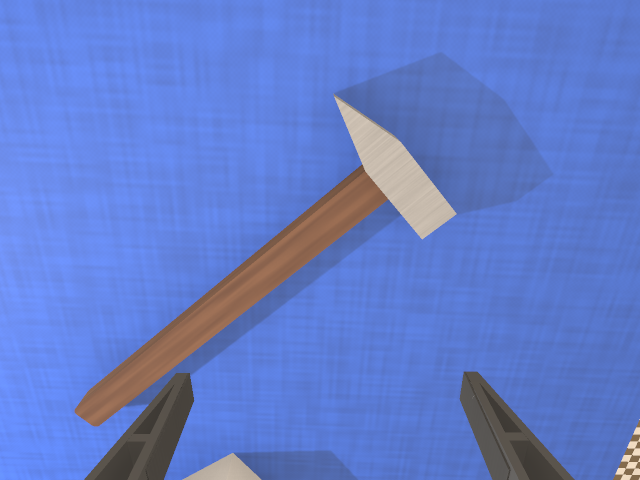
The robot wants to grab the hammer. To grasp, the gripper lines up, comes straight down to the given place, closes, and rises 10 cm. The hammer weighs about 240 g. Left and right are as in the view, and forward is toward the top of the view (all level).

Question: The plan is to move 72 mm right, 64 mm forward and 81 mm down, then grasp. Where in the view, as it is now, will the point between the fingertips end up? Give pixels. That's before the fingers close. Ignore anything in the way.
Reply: [481, 153]

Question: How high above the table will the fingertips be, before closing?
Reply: 15 mm

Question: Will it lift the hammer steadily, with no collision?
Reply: No.
